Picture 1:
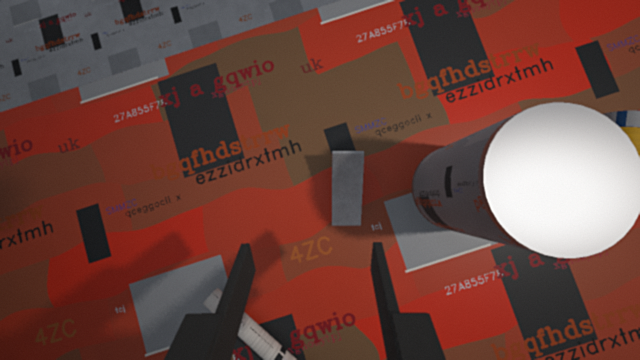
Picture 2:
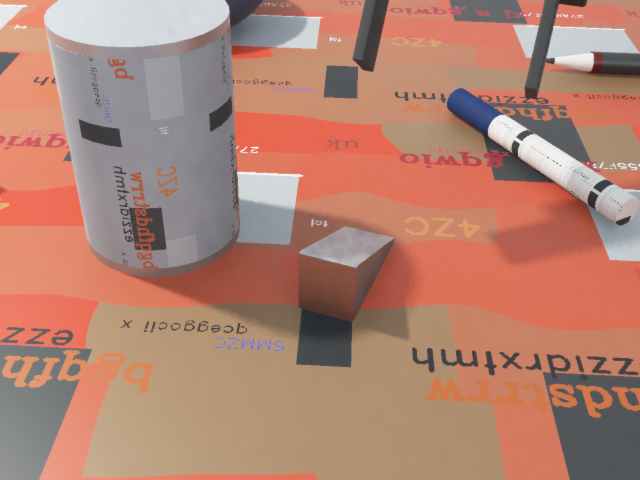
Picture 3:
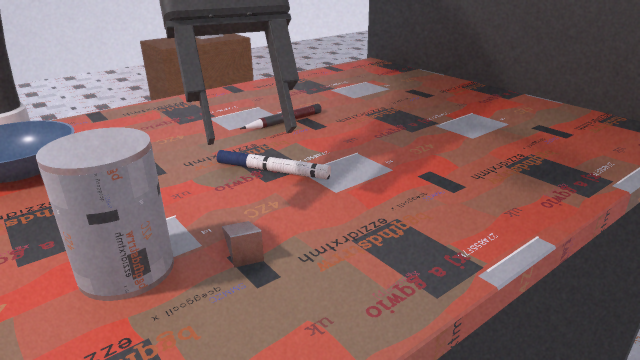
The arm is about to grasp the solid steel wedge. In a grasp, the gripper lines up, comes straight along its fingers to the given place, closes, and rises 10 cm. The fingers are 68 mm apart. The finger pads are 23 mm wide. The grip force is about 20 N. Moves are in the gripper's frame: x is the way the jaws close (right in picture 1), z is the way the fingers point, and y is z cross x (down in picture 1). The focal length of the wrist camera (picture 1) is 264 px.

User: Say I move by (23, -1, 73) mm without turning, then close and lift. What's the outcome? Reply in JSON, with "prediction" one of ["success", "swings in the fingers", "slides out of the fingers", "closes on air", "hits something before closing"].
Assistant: {"prediction": "closes on air"}

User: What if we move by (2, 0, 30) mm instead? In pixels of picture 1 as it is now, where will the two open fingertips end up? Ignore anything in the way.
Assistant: (266, 223) and (367, 221)

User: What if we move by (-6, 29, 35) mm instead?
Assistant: (262, 249) and (353, 248)

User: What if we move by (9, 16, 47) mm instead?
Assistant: (282, 224) and (371, 223)

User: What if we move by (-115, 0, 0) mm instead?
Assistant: (60, 259) and (173, 258)
